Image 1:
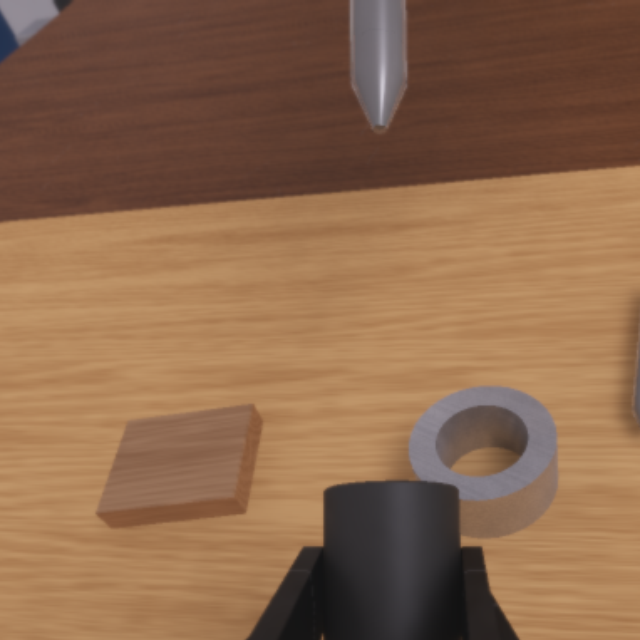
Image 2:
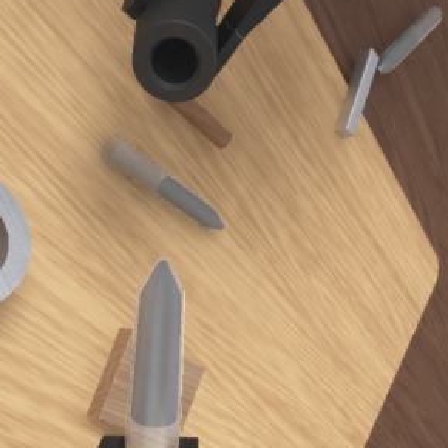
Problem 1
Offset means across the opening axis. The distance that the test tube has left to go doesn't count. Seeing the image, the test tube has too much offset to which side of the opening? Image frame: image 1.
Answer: The left

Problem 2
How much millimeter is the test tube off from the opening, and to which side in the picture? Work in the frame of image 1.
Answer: 1 mm to the left

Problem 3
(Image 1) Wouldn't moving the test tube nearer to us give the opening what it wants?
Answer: Yes

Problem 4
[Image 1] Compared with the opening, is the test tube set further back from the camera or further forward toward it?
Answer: Further back
